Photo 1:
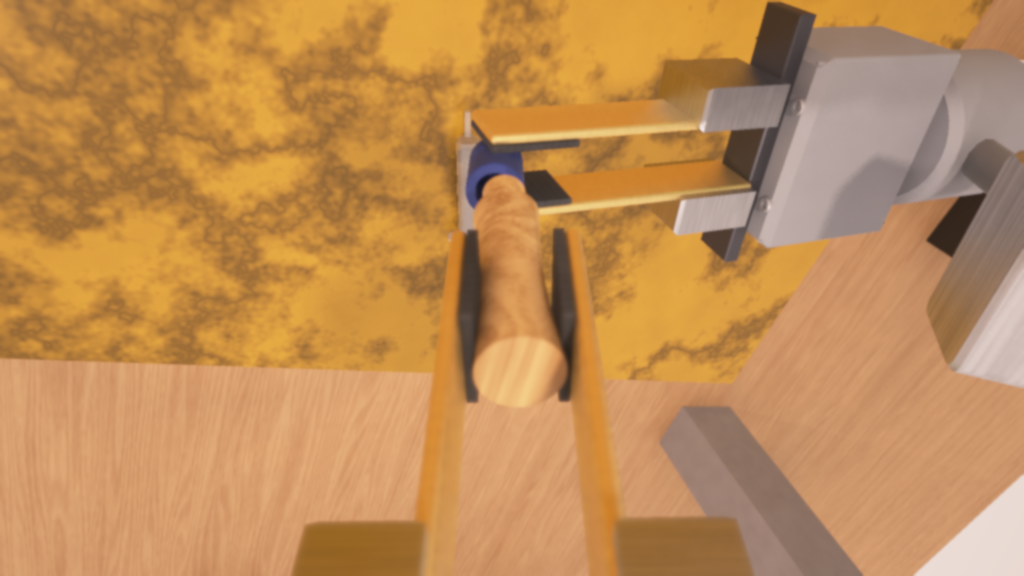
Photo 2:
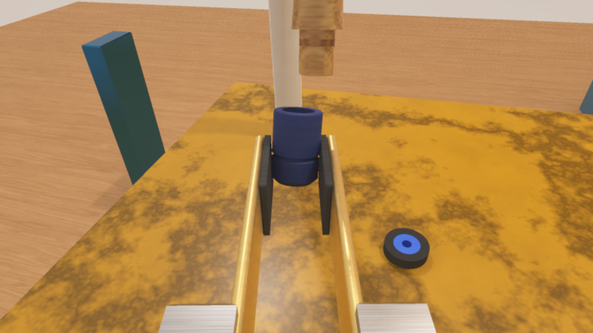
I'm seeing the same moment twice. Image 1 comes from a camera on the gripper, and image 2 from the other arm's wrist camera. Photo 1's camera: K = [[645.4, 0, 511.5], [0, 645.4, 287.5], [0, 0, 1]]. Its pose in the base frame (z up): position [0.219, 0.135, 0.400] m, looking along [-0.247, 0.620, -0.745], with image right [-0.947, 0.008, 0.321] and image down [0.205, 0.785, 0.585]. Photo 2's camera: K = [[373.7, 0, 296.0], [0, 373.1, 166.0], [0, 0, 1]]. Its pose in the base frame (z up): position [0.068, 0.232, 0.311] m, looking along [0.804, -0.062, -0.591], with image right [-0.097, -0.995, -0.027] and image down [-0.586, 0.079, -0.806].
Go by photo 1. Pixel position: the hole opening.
(494, 191)
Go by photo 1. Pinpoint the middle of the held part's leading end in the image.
(504, 193)
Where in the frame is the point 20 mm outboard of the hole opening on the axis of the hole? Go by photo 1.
(493, 224)
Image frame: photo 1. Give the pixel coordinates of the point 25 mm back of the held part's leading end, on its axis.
(508, 245)
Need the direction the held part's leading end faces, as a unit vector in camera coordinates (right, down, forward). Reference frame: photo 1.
[-0.05, -0.57, 0.82]
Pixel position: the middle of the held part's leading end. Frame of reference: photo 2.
(316, 74)
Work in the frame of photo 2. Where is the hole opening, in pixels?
(298, 110)
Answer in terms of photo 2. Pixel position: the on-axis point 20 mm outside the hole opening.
(302, 45)
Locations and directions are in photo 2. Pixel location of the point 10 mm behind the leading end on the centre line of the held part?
(317, 40)
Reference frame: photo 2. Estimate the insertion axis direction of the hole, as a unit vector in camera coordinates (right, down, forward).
[-0.06, 0.95, 0.30]
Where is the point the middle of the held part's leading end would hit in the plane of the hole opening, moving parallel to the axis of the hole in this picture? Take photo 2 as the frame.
(313, 112)
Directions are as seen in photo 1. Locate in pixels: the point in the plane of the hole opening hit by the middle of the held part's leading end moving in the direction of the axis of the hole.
(504, 176)
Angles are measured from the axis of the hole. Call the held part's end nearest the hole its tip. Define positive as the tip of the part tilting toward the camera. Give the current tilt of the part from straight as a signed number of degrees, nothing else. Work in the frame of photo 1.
2.9
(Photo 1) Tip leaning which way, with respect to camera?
Toward the camera.
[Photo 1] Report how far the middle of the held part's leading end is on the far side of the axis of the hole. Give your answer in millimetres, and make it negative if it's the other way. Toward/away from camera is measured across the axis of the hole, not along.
-4.6
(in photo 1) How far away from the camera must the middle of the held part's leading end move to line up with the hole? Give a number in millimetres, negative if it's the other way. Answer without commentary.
+4.6
